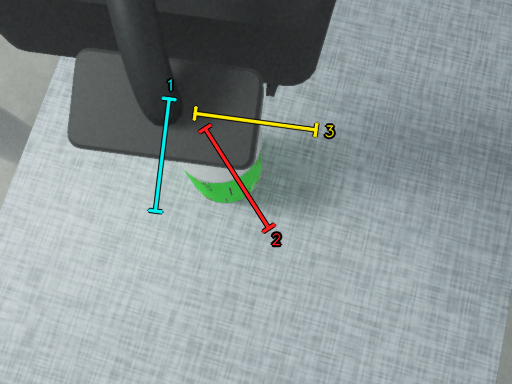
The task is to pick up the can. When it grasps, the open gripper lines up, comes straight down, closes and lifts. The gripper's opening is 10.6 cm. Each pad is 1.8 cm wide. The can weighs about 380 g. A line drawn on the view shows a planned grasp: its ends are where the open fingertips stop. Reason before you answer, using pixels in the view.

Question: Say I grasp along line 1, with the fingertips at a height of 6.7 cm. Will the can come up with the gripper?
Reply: Open fingertips: (155, 211) and (169, 98)
Way in: clear.
Between the pads: nothing. They close 0.7 cm to the side of it.
Answer: No
